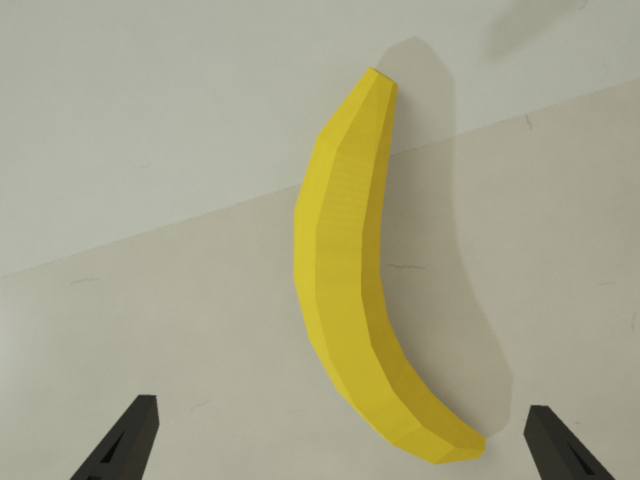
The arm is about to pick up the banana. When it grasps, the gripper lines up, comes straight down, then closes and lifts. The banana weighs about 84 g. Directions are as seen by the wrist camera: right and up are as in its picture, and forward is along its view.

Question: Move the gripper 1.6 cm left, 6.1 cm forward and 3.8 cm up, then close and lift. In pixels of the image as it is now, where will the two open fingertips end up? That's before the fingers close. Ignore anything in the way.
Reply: [166, 255] and [421, 263]

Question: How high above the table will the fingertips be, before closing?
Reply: 0.6 cm

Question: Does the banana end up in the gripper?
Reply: Yes

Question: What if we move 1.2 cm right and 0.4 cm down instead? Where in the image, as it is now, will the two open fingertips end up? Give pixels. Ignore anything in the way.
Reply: [204, 427] and [573, 436]
